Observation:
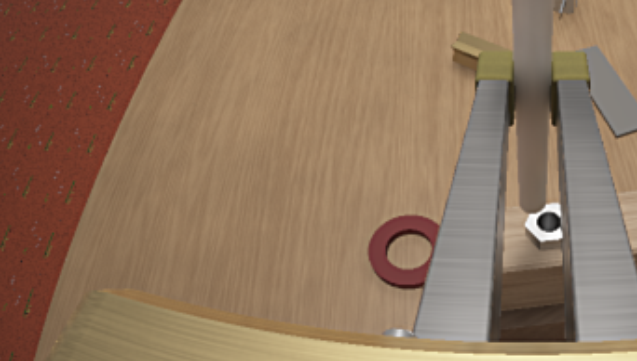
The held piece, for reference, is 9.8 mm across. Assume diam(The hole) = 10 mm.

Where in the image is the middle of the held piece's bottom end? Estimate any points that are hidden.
[532, 202]
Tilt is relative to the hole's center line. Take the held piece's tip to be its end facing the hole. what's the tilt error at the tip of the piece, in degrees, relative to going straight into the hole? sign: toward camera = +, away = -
-6.0°
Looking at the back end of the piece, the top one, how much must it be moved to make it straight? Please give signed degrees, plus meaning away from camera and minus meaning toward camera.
+6.0°
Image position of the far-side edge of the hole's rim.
[549, 211]
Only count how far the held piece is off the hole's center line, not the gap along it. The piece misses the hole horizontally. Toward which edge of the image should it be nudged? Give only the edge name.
right
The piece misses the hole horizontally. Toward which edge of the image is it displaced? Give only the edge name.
left
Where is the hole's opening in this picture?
[549, 221]
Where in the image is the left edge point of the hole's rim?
[536, 221]
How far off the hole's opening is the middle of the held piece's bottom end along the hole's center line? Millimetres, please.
20.8 mm
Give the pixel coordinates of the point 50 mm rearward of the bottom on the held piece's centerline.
[532, 123]
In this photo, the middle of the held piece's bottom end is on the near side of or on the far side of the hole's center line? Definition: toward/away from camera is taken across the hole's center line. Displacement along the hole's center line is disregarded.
Near side
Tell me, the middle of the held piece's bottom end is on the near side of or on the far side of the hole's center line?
Near side
